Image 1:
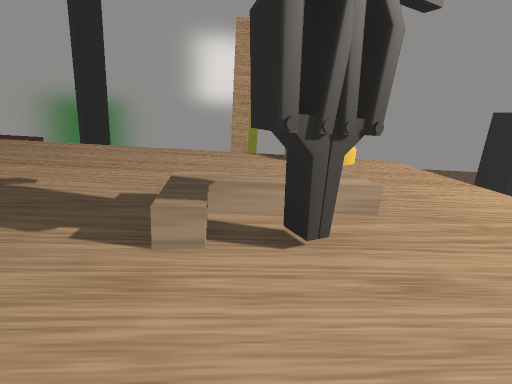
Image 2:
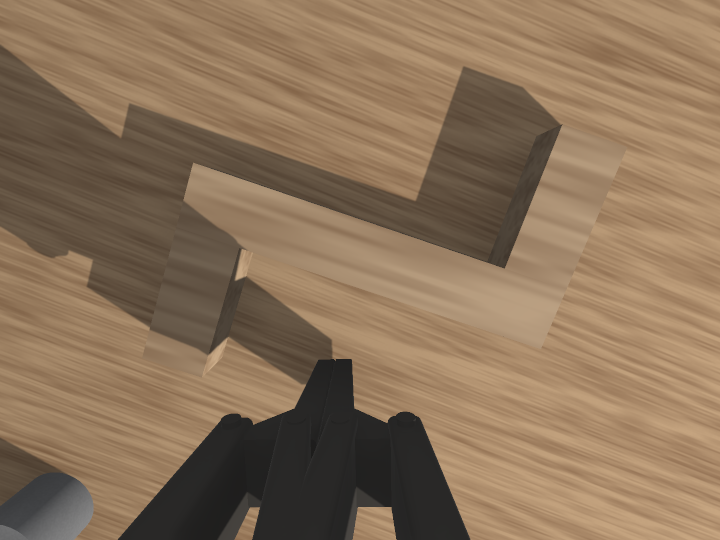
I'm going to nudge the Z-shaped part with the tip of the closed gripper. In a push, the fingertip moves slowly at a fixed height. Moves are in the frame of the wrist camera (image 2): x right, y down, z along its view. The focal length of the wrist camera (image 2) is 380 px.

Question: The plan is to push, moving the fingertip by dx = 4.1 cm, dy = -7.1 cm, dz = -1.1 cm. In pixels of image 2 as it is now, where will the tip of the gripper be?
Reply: (460, 170)

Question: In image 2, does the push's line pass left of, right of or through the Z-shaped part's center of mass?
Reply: Right of it

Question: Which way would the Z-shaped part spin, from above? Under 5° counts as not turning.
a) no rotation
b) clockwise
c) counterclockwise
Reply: c

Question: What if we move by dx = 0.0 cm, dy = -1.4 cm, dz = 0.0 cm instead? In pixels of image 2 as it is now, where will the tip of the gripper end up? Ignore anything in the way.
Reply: (335, 341)

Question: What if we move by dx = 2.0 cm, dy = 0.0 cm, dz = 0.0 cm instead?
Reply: (392, 381)
